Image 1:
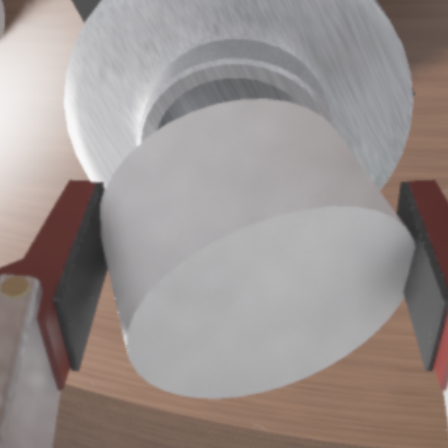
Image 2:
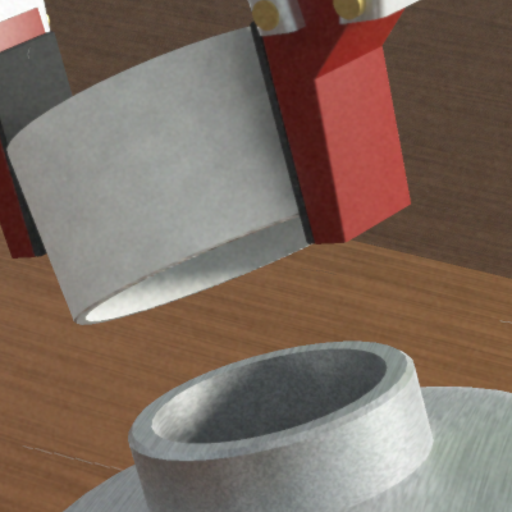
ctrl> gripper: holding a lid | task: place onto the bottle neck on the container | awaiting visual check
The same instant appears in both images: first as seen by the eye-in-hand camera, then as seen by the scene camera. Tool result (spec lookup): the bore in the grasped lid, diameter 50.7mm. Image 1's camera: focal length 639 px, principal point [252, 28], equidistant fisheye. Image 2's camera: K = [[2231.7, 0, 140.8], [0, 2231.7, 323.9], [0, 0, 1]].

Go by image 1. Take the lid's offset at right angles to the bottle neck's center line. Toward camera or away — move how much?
1.0 mm away from the camera.
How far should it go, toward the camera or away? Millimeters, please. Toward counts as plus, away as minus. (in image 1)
-1.0 mm
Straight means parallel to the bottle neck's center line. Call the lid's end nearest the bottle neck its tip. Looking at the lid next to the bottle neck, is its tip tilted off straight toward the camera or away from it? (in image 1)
Its tip is tilted off toward the camera.
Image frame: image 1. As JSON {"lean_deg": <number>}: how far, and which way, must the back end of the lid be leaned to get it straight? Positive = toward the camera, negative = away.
{"lean_deg": 9}
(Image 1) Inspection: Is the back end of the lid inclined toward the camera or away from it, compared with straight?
The back end is inclined 9° away from the camera.
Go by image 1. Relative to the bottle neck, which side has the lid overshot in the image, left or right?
Left
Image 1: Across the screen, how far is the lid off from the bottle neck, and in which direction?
1.0 mm to the left
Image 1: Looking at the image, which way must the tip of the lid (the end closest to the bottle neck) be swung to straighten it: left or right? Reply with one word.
right
